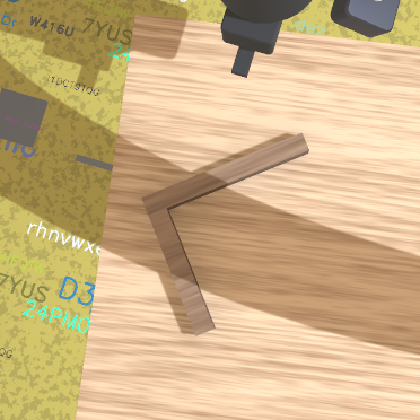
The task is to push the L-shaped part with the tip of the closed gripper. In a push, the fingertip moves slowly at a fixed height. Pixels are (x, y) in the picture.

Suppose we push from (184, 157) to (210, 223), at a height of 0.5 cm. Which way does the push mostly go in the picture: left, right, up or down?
down

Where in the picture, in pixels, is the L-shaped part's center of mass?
(207, 215)

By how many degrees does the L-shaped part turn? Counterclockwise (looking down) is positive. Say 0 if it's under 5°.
0
